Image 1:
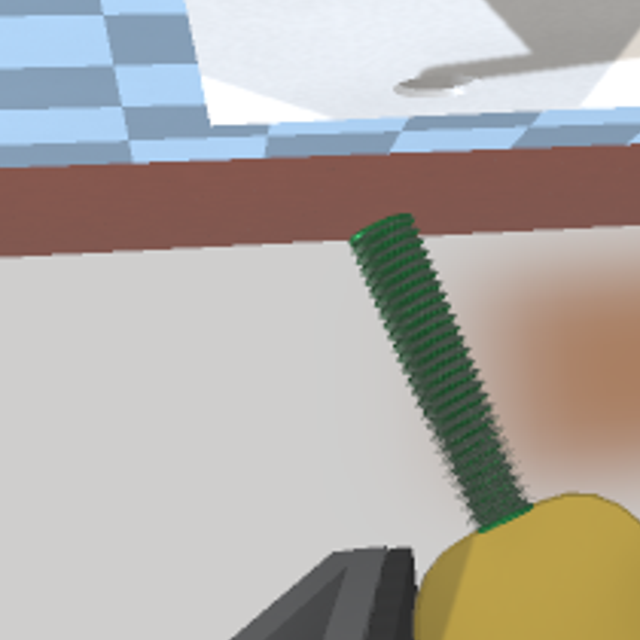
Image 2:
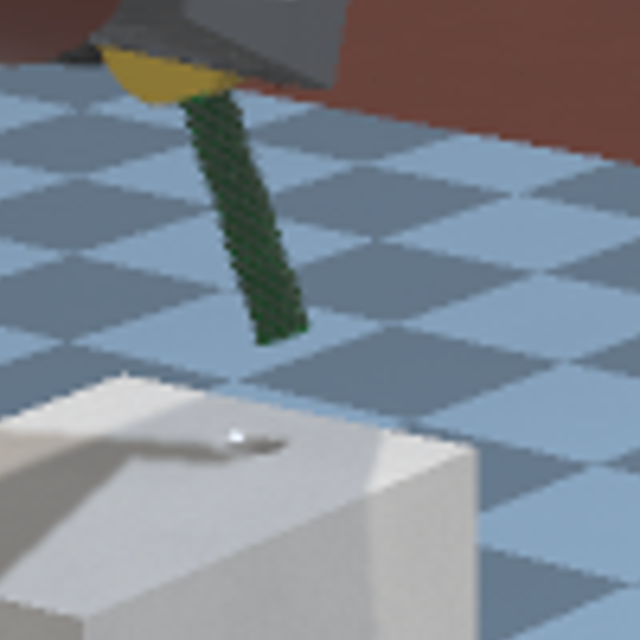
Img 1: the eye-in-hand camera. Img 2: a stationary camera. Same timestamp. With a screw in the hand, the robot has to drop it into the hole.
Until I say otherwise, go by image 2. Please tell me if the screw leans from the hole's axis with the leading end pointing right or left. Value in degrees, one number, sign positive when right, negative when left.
17.2

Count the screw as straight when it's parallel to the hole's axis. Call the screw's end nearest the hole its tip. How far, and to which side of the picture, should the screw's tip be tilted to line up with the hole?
17.2° to the left

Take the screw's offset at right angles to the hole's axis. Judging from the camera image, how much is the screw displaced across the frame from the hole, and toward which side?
3.5 mm toward the right

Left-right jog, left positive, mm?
3.5 mm

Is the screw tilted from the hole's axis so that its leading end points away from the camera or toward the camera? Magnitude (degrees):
Toward, 9.5°

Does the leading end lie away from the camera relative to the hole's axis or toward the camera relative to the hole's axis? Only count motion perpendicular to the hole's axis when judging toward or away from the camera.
Toward
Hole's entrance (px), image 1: (437, 86)
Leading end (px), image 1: (379, 227)
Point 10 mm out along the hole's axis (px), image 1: (445, 200)
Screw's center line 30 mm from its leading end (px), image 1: (529, 582)
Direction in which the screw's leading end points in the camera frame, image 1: [-0.41, -0.87, 0.29]
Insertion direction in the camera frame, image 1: [-0.08, -0.95, 0.29]
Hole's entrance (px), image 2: (250, 443)
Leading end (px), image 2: (284, 336)
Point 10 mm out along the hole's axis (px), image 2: (249, 345)
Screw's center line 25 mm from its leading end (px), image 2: (205, 94)
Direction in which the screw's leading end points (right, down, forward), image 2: [0.31, 0.95, 0.00]
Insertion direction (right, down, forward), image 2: [-0.01, 1.00, 0.10]
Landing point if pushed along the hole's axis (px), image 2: (286, 457)
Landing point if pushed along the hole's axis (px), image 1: (371, 85)
